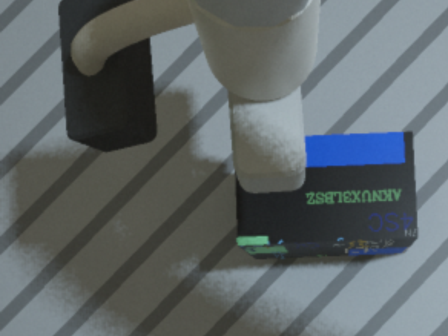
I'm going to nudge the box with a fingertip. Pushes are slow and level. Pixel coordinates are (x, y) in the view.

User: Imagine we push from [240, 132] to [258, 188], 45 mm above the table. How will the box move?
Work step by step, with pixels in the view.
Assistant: In the view, it goes mostly down.
The center of mass is at [327, 201].
The push's line passes left of the center of mass.
Pushing down, left of the center of mass, turns it counterclockwise.
Answer: It slides, and turns counterclockwise by about 20° (seen from above).
